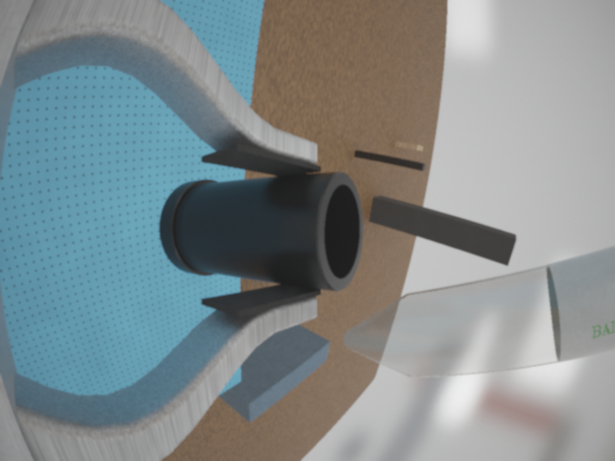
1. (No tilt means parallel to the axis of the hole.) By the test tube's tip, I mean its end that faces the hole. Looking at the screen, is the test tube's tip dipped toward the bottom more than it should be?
Yes
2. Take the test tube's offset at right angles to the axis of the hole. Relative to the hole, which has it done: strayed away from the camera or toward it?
away
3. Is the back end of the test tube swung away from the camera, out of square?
No
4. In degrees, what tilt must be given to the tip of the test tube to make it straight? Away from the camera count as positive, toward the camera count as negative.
-13°
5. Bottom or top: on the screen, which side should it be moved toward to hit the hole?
top
